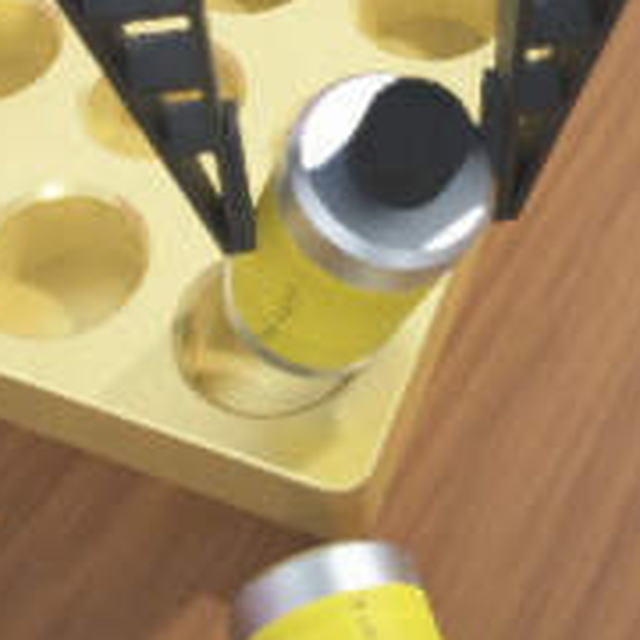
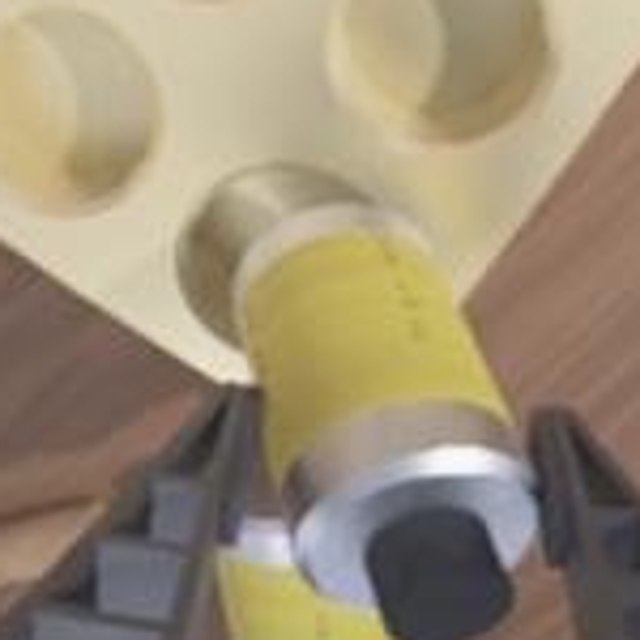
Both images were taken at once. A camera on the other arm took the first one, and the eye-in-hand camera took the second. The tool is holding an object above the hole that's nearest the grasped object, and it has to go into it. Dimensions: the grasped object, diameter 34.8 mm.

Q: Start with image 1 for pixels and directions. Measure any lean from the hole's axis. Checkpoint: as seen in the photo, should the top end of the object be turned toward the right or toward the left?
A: left

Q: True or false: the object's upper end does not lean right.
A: false

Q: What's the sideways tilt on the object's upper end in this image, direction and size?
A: Right, 15.2°

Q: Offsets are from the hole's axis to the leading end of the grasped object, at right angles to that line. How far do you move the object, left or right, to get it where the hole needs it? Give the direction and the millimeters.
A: 8.5 mm left

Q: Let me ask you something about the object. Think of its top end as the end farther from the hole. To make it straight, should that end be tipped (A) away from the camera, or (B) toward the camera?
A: A

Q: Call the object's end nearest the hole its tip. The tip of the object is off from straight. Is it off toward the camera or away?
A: away

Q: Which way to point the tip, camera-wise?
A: Toward the camera.

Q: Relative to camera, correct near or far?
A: Near
